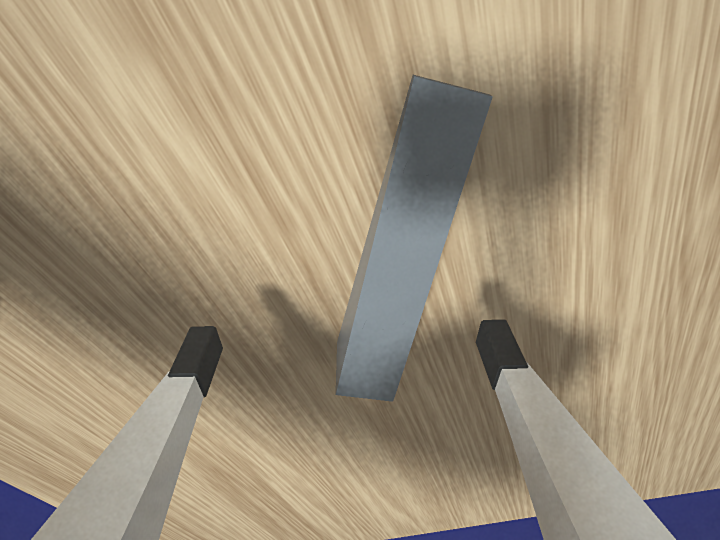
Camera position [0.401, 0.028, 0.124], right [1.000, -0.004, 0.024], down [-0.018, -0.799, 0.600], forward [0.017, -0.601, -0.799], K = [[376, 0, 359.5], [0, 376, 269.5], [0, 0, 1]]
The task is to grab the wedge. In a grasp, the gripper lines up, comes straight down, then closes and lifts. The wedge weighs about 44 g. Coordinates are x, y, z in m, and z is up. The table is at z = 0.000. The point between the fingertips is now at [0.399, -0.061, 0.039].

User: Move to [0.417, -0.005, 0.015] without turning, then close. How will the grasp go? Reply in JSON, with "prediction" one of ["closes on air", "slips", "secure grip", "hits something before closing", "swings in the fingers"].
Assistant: {"prediction": "closes on air"}
